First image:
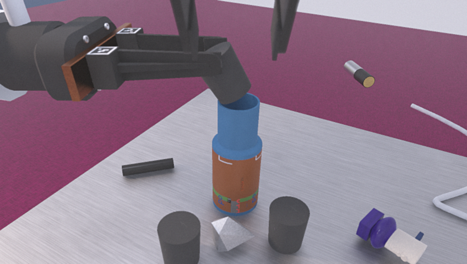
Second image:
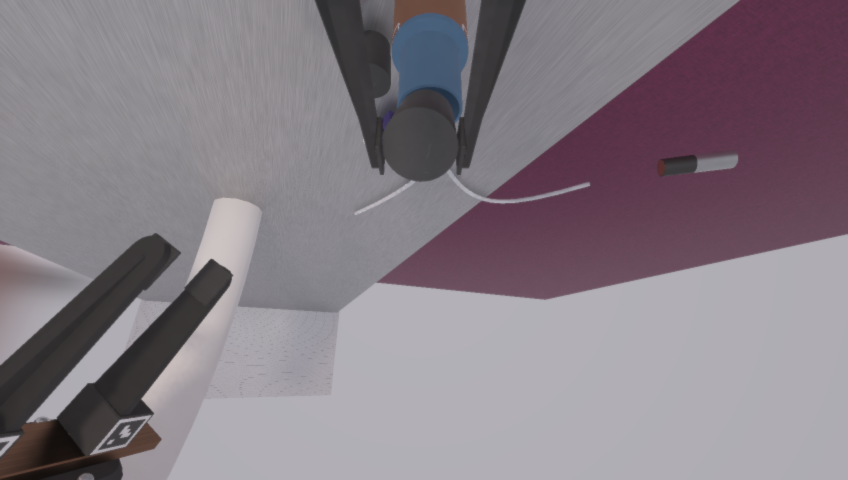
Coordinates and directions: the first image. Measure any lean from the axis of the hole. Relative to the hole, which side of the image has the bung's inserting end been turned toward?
Right
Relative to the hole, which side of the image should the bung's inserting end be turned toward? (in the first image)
Left
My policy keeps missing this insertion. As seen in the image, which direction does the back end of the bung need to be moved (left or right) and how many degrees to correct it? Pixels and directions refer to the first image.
Right, 30 degrees
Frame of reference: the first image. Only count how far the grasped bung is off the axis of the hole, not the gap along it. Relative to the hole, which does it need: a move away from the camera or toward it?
away
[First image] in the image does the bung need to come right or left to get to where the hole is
right
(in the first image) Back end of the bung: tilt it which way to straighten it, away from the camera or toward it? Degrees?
Away from the camera, 2°
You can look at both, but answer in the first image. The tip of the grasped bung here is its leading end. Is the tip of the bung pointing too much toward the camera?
No
